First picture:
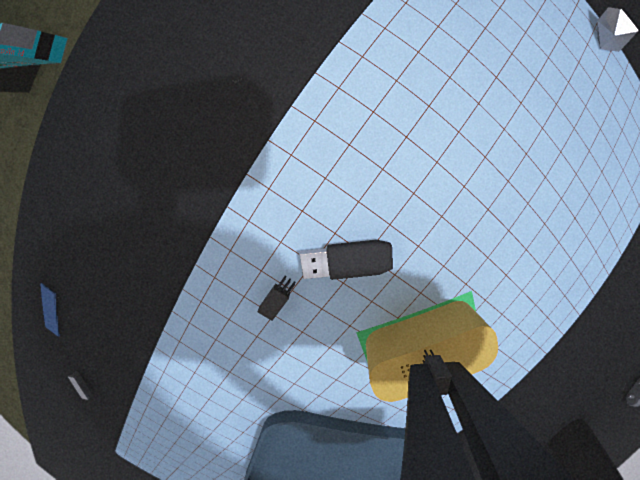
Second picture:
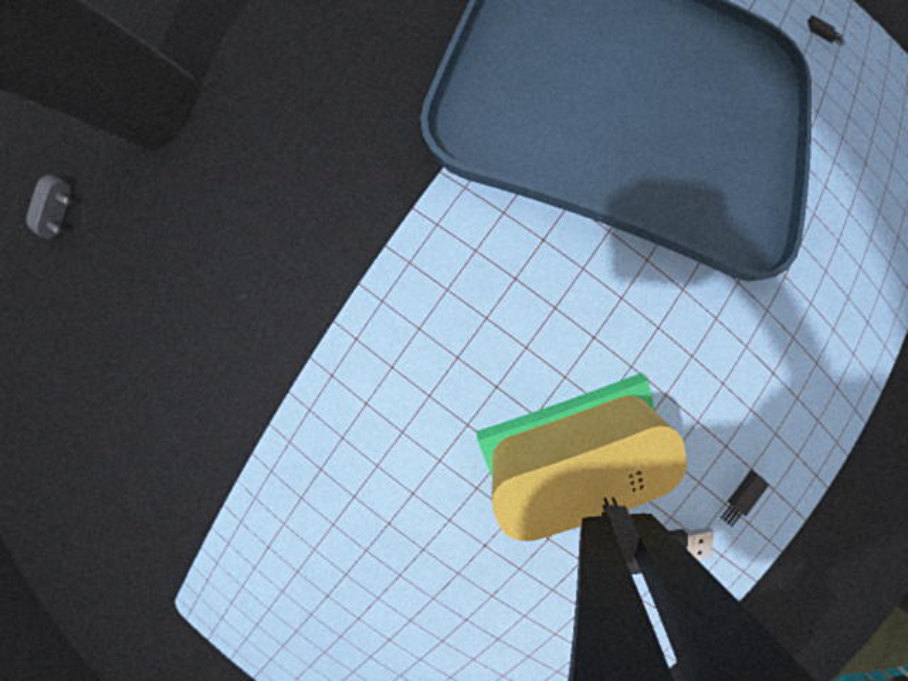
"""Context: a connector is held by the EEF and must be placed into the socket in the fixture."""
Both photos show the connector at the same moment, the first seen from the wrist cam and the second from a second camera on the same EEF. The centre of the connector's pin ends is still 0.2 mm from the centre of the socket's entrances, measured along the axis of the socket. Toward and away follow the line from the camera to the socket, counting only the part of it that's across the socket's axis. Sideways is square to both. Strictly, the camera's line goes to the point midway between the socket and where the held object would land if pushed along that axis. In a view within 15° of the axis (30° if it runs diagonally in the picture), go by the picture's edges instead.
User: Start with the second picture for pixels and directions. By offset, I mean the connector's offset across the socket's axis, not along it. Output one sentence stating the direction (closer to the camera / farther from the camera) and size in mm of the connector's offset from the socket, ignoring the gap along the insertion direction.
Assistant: The connector is 2.2 mm farther from the camera.
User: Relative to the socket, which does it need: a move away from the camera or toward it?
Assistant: toward
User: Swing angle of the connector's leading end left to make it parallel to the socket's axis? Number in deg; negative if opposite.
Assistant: 1
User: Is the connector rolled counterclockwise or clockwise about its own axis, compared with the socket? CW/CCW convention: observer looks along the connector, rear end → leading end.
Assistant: clockwise
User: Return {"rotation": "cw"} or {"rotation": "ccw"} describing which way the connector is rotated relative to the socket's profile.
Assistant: {"rotation": "cw"}
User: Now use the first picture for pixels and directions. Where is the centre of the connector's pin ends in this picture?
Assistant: (427, 355)
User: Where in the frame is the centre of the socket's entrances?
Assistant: (406, 371)
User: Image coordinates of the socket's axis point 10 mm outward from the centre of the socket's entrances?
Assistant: (410, 384)
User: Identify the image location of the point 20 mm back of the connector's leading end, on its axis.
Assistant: (440, 382)
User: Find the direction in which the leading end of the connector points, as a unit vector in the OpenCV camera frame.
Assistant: [0.08, -0.17, 0.98]
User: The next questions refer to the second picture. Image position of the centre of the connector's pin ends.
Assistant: (607, 505)
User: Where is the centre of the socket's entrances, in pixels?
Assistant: (636, 481)
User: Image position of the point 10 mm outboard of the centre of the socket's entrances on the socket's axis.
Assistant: (647, 498)
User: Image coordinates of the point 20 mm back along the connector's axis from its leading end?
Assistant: (623, 545)
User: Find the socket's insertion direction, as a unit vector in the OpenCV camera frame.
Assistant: [0.10, -0.18, 0.98]
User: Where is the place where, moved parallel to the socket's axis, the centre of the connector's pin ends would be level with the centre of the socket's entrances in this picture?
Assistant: (607, 505)
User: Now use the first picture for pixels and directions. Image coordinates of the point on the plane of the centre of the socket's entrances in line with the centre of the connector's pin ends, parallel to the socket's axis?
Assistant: (426, 355)
